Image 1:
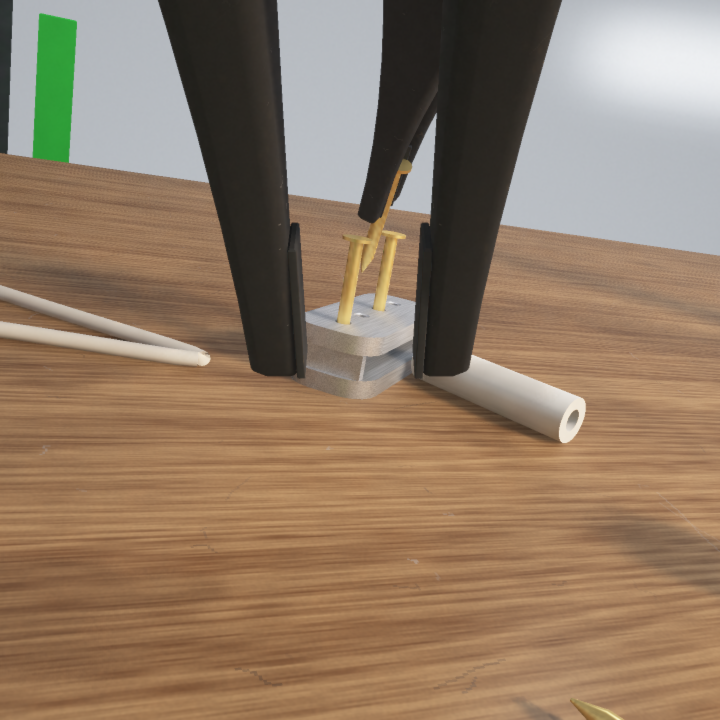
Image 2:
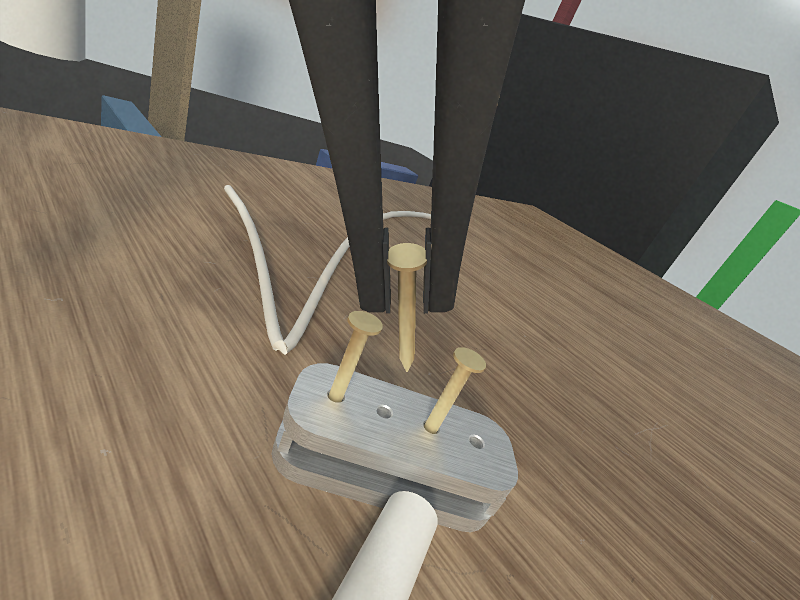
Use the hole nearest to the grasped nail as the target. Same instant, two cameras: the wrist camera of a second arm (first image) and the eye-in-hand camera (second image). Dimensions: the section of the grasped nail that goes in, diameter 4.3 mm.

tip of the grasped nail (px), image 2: (407, 371)
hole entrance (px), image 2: (384, 411)
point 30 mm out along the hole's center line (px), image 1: (377, 228)
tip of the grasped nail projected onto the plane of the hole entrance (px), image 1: (354, 312)

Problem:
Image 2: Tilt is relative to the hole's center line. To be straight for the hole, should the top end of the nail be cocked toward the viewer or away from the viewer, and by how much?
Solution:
Away from the viewer, 20°
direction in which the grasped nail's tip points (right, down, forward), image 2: [0.00, 0.73, 0.68]

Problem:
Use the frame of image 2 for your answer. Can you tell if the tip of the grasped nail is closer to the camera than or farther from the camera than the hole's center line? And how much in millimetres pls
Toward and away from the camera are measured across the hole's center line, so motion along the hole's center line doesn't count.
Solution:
3.6 mm farther

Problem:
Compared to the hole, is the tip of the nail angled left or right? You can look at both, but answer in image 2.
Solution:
Right.

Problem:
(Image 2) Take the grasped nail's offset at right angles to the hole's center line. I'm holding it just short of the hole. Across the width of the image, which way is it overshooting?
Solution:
To the right.

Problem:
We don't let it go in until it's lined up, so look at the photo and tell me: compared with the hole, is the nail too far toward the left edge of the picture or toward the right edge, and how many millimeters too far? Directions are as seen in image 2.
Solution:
Toward the right edge, 0.8 mm
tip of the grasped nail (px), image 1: (362, 271)
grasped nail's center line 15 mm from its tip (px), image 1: (373, 235)
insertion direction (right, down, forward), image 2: [-0.36, 0.82, 0.45]
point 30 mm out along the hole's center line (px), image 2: (422, 333)
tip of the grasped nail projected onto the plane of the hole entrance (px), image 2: (390, 405)
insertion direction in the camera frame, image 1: [-0.17, 0.94, 0.28]
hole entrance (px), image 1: (361, 315)
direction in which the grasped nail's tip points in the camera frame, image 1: [-0.25, 0.72, 0.65]

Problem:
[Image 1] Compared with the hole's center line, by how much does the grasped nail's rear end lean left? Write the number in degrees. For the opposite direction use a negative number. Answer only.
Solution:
-7

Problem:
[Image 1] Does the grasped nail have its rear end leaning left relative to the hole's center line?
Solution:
no

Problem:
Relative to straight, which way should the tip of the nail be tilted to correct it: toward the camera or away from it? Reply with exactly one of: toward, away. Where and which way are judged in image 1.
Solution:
toward
